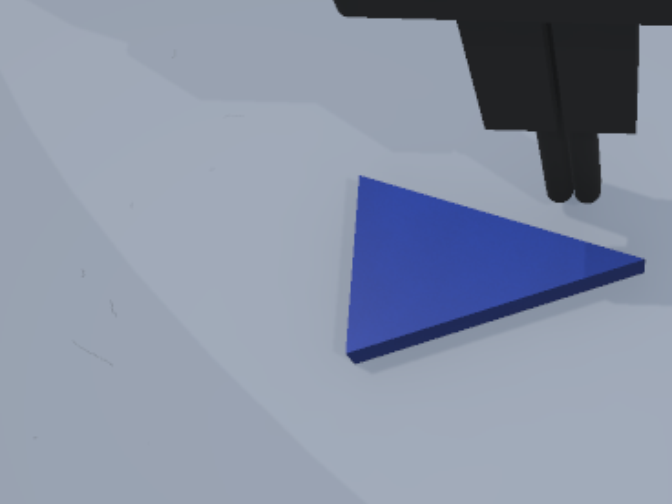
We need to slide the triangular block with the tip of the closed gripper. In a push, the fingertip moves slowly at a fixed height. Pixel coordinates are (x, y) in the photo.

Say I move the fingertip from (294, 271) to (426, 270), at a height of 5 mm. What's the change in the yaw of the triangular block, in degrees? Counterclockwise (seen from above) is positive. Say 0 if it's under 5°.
0

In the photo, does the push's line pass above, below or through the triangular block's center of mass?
Through it

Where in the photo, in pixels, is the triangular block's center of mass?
(453, 267)

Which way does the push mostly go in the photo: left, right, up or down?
right
